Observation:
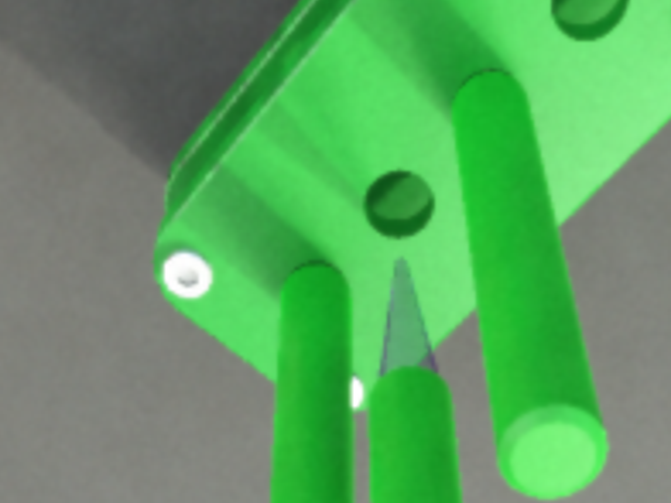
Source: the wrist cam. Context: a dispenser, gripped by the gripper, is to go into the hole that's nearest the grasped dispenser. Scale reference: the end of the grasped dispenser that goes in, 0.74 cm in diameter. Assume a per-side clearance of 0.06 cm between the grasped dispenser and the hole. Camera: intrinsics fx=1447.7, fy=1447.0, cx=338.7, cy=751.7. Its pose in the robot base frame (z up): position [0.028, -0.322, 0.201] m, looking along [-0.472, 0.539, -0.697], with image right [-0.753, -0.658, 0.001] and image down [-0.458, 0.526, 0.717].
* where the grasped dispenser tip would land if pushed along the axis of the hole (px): x=399, y=241
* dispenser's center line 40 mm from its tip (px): x=413, y=451

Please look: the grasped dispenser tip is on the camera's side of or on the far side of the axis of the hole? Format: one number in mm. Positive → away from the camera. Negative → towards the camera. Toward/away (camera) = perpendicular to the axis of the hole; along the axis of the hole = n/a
4.7

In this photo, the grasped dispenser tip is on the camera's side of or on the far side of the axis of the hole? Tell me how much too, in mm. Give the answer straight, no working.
far side, 4.7 mm

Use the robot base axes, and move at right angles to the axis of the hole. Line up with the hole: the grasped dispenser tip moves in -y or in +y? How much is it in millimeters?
-y, 3.4 mm
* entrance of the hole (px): x=399, y=205
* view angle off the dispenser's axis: 27°

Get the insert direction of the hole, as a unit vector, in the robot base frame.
[0.00, 0.00, -1.00]
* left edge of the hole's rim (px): x=363, y=208
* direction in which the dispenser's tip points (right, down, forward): [0.00, -0.72, 0.70]
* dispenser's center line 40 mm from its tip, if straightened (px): x=413, y=451

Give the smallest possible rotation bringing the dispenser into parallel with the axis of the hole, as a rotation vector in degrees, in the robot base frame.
[0, 0, 0]

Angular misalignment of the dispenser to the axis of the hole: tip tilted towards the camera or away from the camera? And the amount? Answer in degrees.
0°
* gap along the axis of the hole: 5.5 mm
